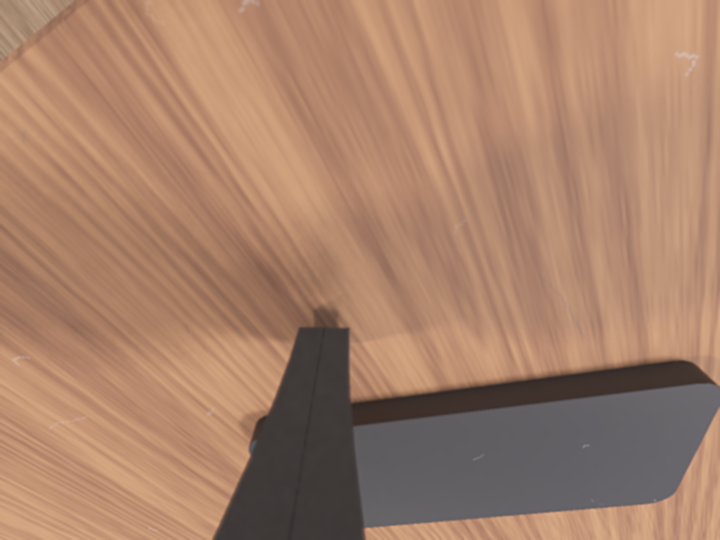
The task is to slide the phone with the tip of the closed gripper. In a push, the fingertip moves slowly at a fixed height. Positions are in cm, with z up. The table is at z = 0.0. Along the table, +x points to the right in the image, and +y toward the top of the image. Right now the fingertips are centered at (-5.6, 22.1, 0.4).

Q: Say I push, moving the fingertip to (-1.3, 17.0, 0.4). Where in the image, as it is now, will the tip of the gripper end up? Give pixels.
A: (452, 445)

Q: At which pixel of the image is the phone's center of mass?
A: (467, 461)

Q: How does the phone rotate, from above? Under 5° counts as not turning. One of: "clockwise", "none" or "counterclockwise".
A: none
